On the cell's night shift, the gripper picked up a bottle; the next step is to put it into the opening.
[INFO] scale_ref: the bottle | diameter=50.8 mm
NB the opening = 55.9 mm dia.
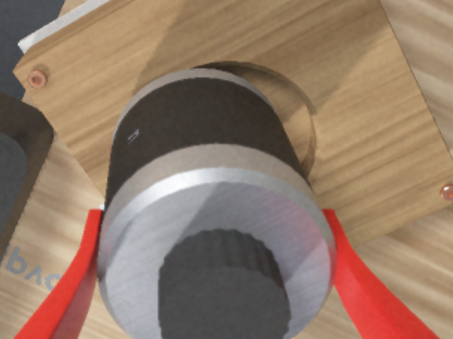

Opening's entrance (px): (227, 152)
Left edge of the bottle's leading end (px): (120, 156)
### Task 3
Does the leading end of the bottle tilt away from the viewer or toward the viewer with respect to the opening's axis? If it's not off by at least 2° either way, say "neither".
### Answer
neither
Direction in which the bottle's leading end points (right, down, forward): [-0.04, -0.38, 0.92]
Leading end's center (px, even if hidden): (197, 145)
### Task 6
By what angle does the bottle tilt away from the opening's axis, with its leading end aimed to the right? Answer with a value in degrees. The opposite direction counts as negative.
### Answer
-2
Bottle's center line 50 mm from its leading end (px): (213, 246)
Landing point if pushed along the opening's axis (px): (197, 139)
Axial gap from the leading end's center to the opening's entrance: 4.2 mm
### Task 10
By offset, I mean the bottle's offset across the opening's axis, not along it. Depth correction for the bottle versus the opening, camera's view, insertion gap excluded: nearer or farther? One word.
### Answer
farther
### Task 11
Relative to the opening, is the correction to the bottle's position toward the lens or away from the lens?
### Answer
Away from the lens
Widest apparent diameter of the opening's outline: 181 px
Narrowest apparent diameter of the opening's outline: 160 px
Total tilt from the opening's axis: 2°
